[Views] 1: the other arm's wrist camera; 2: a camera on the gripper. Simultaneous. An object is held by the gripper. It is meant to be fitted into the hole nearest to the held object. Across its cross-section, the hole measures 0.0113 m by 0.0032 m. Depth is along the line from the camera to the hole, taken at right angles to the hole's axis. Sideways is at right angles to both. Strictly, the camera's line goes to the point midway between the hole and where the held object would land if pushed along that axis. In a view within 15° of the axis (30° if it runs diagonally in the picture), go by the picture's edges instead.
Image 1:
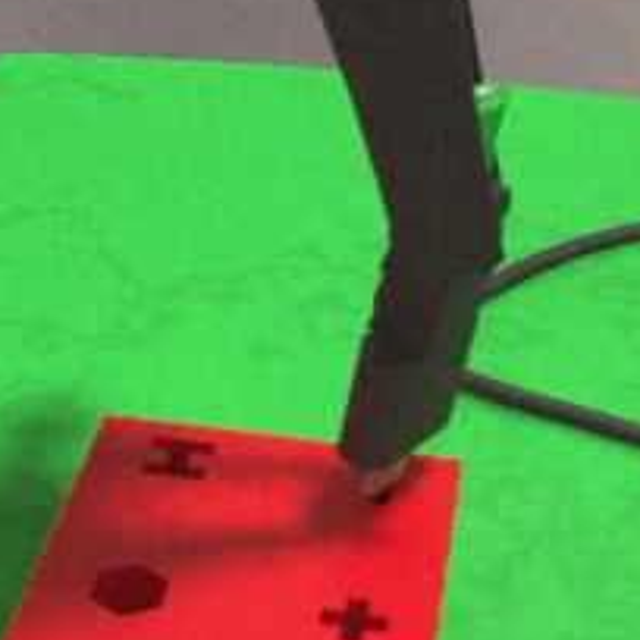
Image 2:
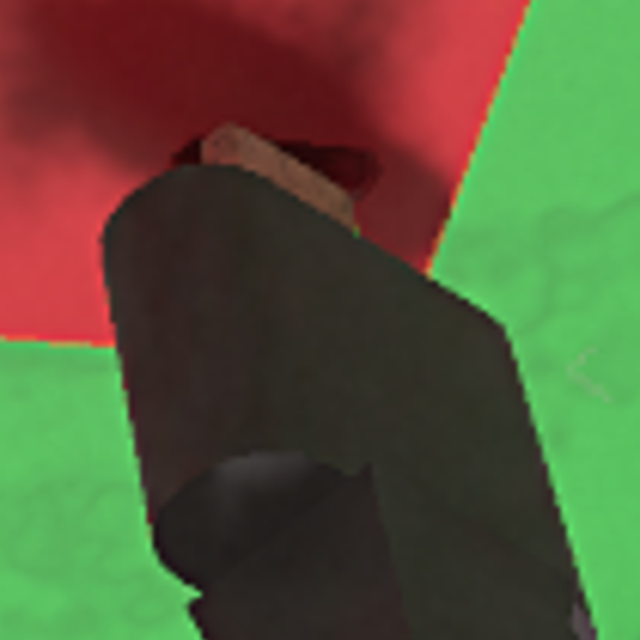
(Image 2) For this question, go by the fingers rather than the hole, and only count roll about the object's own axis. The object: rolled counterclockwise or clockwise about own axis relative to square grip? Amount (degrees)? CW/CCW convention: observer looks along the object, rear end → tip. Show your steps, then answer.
Across its tip, its midline runs from (260, 185) to (292, 158)
Square in the fingers, that would run from (271, 188) to (281, 155)
So it's rolled about 32° clockwise
So: Clockwise, 32°
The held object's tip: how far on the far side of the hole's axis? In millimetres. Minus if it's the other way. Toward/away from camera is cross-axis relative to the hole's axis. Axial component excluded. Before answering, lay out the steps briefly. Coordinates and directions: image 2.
Image 2: tip at (276, 172), hole at (273, 171)
Image 1: tip at (381, 482), hole at (382, 484)
Let g be the gap along the axis, d the offset away from image 2's camera, and s the offset to the right in image 2
s ≈ 0.1 mm
In image 2 it looks 0.1 mm out along the axis: 0.58 g + 0.81 d = 0.1
In image 1 it looks -0.2 mm across the axis (right is positive): 0.87 d - 0.49 s = -0.2
Solving: g = 0.4 mm, d = -0.2 mm
So: -0.2
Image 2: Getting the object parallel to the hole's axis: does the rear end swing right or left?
Right
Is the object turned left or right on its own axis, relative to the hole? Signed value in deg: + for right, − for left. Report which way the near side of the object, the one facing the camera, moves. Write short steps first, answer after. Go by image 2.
Across its tip, its midline runs from (260, 185) to (292, 158)
Matched to the hole, that would run from (269, 188) to (283, 155)
So it's rolled about 28° right
So: +28
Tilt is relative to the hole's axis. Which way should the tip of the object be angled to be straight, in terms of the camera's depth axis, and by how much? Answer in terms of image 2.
Away from the camera, 6°
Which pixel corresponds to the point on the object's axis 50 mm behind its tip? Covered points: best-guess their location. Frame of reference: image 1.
(444, 240)
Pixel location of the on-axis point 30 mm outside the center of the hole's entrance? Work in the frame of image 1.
(395, 338)
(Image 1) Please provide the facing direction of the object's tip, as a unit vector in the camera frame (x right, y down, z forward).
[-0.14, 0.69, 0.71]
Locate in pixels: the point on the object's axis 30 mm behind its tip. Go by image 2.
(367, 552)
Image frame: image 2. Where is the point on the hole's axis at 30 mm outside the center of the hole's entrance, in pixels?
(402, 493)
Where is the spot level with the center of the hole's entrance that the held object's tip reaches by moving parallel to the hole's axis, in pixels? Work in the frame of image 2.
(274, 168)
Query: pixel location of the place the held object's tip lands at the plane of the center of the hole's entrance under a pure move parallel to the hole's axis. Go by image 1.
(381, 484)
